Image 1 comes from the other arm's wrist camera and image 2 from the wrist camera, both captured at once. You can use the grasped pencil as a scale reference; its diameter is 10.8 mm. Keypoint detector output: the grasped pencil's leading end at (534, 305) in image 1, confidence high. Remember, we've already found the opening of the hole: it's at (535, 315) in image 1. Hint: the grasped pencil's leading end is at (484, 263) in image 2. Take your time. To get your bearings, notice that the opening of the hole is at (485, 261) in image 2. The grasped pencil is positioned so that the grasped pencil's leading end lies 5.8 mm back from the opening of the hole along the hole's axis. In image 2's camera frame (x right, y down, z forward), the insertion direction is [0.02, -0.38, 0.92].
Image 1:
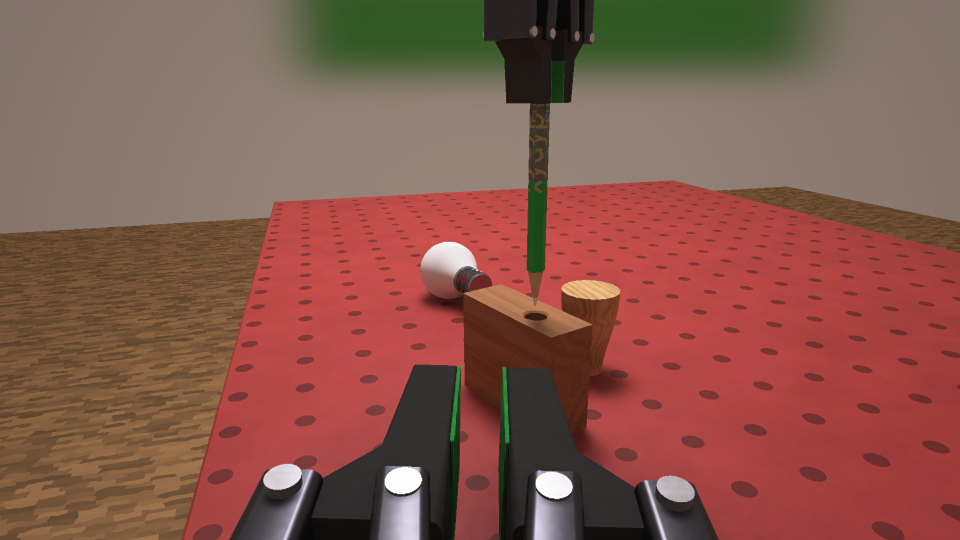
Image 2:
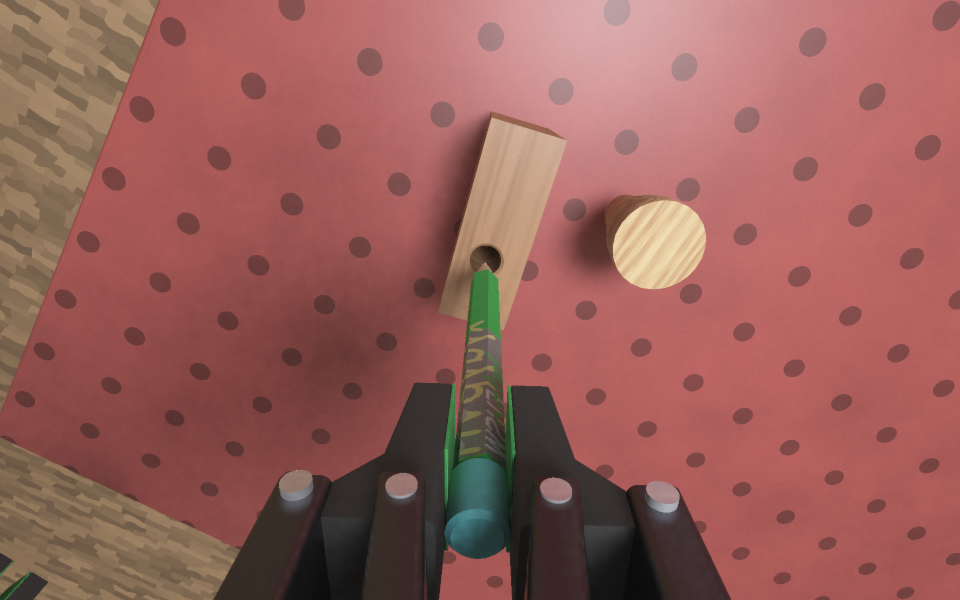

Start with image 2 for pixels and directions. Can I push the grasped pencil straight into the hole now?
Yes. It's lined up and straight, so slide it straight in.

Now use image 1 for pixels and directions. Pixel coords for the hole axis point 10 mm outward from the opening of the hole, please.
(536, 299)

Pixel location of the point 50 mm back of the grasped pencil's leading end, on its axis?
(536, 222)

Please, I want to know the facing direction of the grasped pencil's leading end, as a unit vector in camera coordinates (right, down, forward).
[0.01, 0.95, 0.30]

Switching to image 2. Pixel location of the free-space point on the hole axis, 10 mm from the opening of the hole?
(485, 268)

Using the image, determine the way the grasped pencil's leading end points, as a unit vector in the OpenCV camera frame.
[0.02, -0.38, 0.92]

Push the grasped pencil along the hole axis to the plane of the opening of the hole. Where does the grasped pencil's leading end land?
(485, 259)

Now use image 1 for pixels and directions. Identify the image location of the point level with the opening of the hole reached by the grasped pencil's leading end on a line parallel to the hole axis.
(534, 315)

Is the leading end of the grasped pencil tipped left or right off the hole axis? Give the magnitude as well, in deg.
0°
